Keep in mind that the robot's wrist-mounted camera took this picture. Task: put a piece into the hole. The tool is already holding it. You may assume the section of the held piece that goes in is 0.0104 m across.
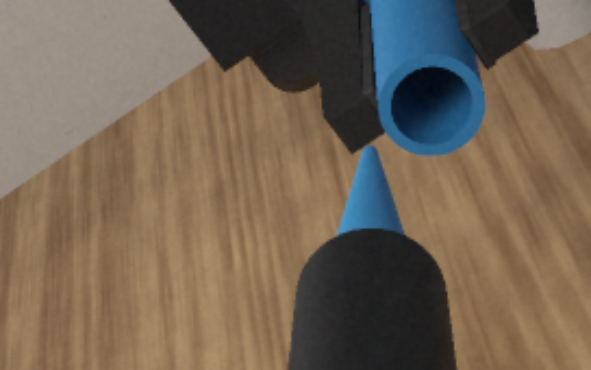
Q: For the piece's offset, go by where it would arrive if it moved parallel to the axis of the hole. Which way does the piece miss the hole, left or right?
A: left
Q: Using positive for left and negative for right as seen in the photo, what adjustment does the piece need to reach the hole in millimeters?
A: -8.7 mm
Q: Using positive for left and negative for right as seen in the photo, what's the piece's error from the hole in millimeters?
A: +8.7 mm
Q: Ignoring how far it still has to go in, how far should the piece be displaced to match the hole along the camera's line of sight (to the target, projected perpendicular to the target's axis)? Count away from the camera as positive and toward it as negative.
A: -3.3 mm
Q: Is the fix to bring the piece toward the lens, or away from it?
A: Toward the lens, 3.3 mm.
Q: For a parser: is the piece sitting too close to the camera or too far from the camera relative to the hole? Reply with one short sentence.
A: It is too far from the camera.
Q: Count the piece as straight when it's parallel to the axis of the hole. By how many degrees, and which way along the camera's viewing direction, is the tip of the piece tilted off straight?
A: 8° away from the camera
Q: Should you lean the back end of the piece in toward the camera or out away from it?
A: away
